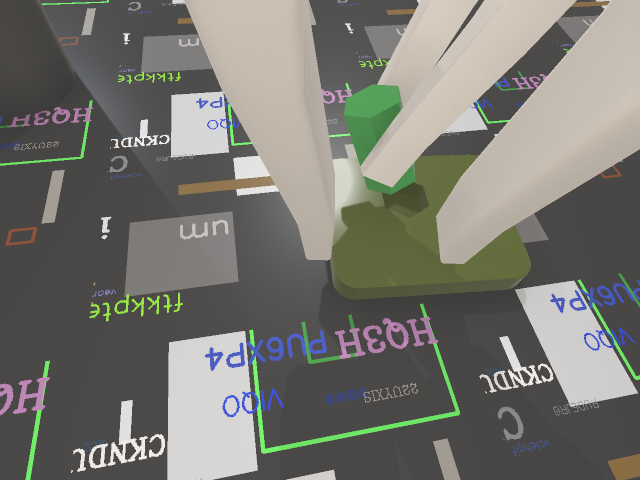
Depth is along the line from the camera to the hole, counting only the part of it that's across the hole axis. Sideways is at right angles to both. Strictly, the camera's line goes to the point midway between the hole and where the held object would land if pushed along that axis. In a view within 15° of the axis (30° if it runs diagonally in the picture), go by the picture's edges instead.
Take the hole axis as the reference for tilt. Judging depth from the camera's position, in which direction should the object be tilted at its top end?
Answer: Toward the camera's position
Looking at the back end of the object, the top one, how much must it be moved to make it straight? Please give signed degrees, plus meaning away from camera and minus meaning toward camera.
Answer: -2°
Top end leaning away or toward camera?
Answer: away
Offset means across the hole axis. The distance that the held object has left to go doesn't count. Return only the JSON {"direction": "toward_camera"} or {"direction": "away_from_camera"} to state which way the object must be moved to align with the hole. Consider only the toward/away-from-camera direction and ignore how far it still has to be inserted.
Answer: {"direction": "away_from_camera"}
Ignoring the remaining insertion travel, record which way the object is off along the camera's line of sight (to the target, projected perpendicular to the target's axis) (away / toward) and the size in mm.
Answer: Toward, 9.0 mm
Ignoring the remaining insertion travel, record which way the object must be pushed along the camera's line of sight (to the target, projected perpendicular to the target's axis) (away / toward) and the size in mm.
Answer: Away, 9.0 mm
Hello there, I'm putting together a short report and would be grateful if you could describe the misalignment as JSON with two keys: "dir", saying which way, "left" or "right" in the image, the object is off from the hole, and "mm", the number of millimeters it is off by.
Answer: {"dir": "left", "mm": 11.7}
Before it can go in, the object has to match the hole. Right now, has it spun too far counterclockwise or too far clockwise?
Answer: clockwise
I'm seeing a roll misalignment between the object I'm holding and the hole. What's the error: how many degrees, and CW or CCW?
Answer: 11° CW
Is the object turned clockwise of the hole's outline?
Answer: Yes.
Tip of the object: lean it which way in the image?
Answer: Left
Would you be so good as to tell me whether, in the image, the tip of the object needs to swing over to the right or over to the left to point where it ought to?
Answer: It needs to swing 24° over to the left.
